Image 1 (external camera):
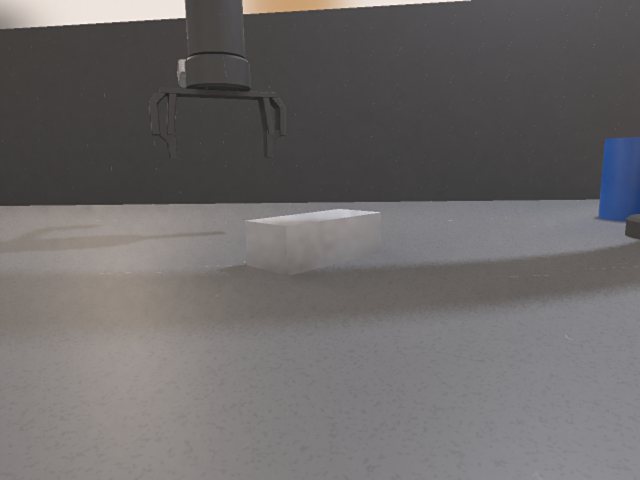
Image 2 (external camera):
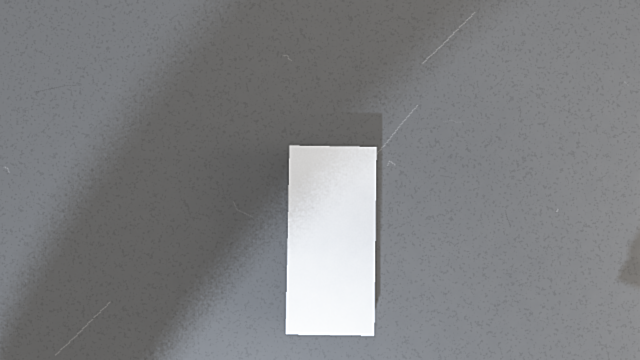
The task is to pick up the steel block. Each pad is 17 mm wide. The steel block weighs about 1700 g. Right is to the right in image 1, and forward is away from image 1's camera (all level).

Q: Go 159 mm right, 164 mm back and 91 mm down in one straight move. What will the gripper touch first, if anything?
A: The steel block
